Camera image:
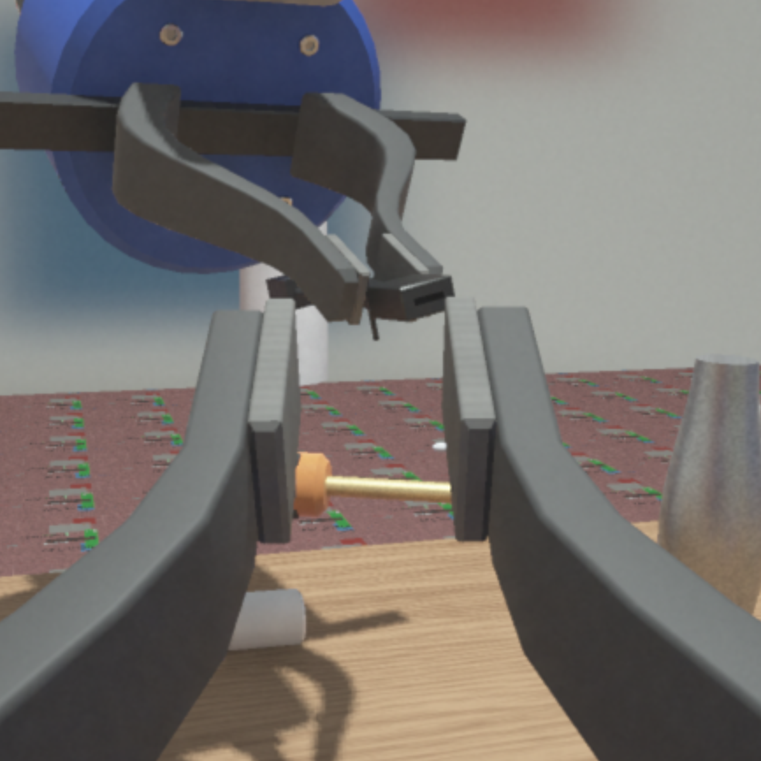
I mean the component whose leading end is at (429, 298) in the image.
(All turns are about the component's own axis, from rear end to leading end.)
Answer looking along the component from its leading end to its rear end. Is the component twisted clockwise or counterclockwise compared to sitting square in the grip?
Counterclockwise
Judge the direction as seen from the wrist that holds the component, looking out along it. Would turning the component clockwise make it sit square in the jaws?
No
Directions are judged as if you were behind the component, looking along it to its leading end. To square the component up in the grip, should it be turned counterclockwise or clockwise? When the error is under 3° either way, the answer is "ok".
Counterclockwise
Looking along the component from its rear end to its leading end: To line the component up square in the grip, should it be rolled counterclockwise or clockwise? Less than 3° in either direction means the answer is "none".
Counterclockwise
